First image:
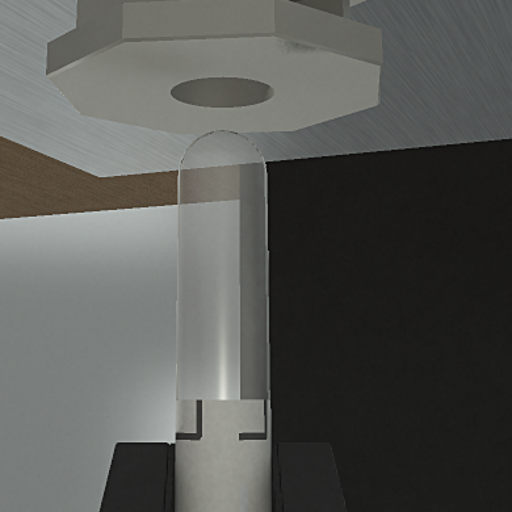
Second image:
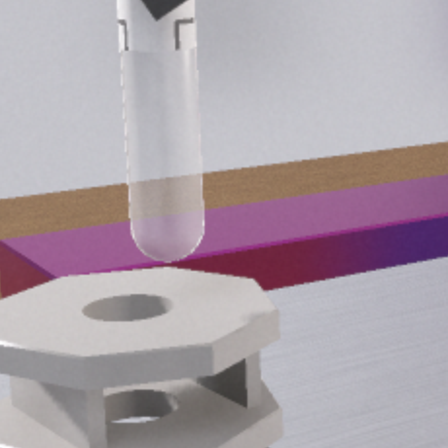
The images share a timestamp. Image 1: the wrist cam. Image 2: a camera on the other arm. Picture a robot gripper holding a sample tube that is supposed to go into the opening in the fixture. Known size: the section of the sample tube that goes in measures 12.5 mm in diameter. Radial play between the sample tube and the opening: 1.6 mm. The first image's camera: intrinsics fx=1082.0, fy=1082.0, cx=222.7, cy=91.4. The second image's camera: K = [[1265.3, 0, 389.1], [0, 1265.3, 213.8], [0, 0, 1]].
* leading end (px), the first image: (222,132)
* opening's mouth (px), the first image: (222,93)
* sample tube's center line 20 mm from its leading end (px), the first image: (222,273)
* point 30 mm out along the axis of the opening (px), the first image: (222,294)
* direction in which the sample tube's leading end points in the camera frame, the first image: [0.00, -0.96, 0.29]
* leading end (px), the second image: (169,259)
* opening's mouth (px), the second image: (128,307)
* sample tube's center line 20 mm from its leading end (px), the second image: (163,145)
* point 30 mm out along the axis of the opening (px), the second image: (118,136)
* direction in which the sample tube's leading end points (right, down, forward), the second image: [0.01, 0.97, 0.23]
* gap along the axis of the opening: 8.1 mm
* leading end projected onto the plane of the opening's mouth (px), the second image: (171,304)
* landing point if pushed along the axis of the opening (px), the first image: (222,78)
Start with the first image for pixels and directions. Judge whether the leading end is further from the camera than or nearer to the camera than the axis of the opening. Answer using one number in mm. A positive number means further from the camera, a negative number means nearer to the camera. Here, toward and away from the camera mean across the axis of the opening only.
-7.4
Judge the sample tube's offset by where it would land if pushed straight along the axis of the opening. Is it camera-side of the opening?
Yes.
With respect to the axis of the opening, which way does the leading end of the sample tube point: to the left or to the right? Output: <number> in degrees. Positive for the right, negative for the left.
0
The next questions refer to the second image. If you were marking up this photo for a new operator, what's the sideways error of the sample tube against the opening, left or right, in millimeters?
Right, 7.4 mm
